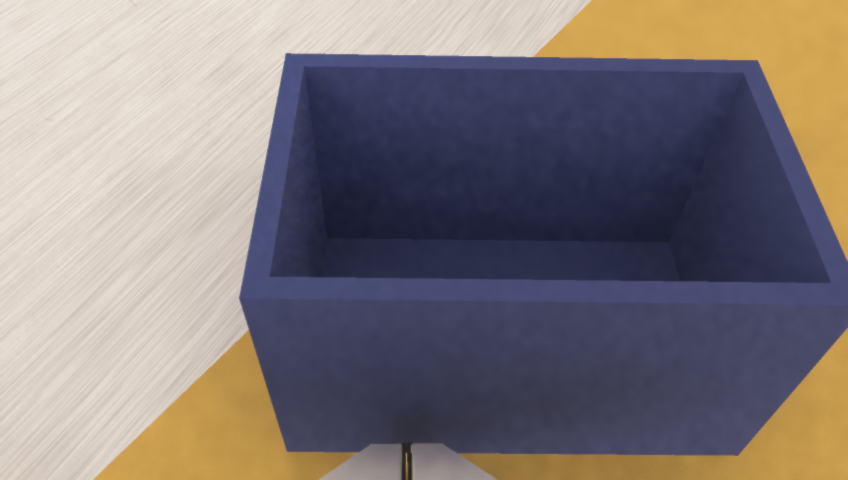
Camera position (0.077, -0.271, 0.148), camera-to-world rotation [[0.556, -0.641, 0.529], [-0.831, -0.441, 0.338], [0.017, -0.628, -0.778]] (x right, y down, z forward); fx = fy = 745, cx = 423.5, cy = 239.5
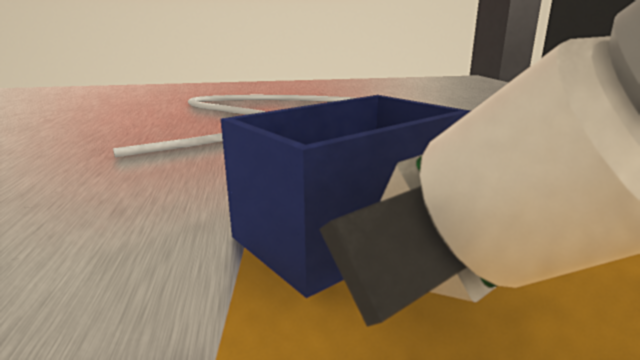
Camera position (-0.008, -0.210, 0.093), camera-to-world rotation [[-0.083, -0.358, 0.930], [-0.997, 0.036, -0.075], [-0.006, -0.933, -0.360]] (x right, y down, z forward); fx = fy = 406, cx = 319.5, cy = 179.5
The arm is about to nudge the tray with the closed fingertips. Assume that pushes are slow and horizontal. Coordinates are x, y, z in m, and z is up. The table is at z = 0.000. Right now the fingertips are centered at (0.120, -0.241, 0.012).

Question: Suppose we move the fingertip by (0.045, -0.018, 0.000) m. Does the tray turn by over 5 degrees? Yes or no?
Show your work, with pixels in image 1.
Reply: The push goes from (406, 479) to (597, 351).
In image 1, it goes mostly right.
The center of mass is at (515, 272). Projected to the push's height, it's at (509, 304).
The push's line passes below the center of mass.
Pushing right, below the center of mass, turns it counterclockwise.
Answer: Yes
